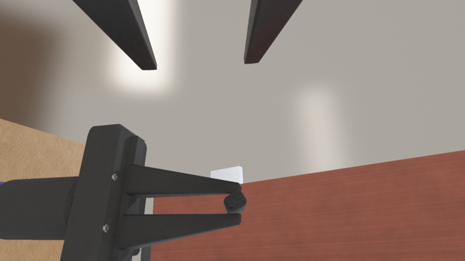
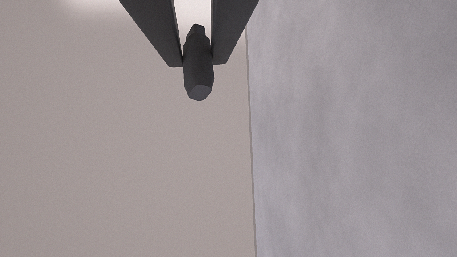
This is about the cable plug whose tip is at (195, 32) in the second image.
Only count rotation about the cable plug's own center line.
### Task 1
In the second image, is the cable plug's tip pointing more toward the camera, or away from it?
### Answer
away
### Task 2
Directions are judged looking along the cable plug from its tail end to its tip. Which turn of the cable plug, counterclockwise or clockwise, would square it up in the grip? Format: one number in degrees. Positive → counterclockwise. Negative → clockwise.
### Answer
30.1
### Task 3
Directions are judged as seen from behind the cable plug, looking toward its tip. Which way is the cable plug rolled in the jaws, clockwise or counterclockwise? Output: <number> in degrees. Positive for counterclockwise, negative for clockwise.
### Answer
-30.1
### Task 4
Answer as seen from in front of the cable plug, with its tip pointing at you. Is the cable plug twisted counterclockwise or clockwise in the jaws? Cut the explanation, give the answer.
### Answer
counterclockwise
